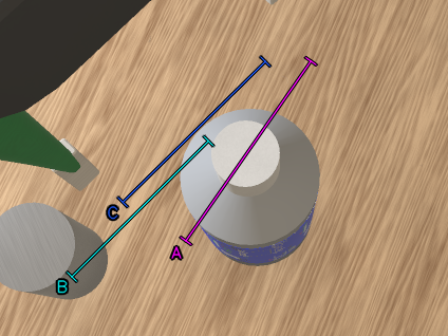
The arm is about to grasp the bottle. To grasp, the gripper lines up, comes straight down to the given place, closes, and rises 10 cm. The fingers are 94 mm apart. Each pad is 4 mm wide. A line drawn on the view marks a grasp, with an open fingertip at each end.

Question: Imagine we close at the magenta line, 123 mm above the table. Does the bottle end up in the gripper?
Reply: Yes.
